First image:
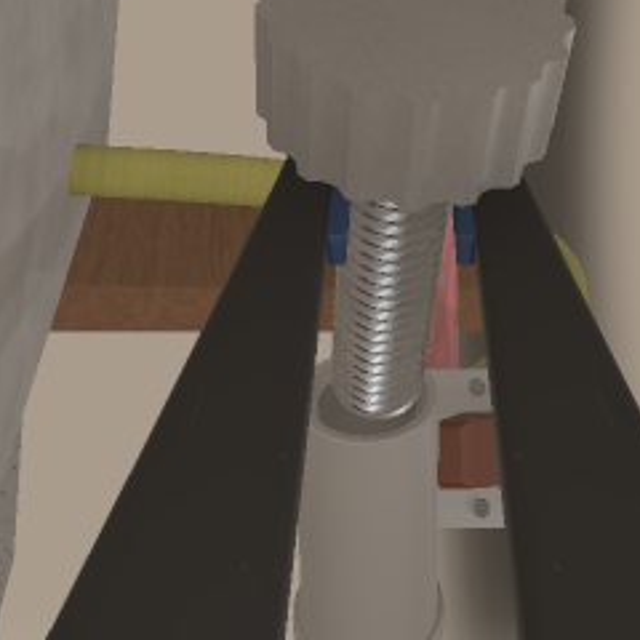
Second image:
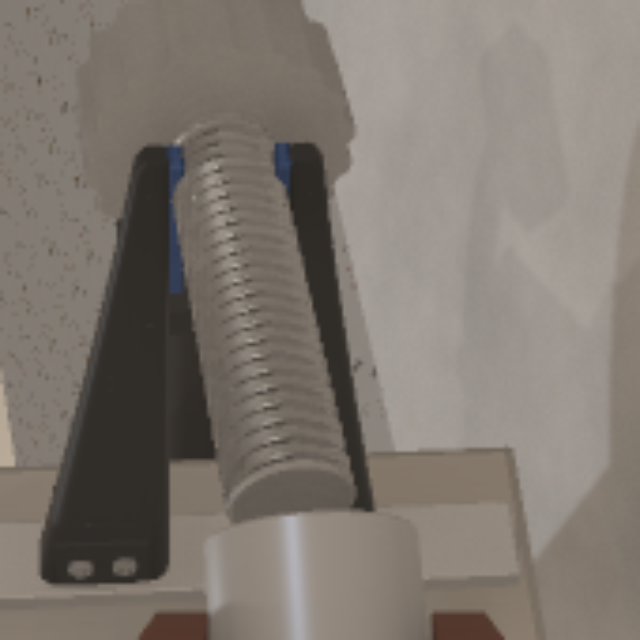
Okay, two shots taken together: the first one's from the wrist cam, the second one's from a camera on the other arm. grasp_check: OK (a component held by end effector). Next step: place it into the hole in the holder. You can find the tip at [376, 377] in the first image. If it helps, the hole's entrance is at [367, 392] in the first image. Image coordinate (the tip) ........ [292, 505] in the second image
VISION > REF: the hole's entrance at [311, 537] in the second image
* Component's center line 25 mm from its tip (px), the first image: [386, 279]
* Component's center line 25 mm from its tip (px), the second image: [259, 346]
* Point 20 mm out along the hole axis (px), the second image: [299, 372]
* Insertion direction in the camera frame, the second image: [0.07, 0.94, -0.34]
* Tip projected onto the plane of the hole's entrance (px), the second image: [294, 542]
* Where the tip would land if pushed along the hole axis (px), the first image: [376, 400]

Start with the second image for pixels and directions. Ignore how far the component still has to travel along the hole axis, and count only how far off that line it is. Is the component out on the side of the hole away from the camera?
Yes

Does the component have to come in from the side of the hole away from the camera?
Yes

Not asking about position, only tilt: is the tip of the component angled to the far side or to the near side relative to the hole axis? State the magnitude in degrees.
20.5 deg to the near side
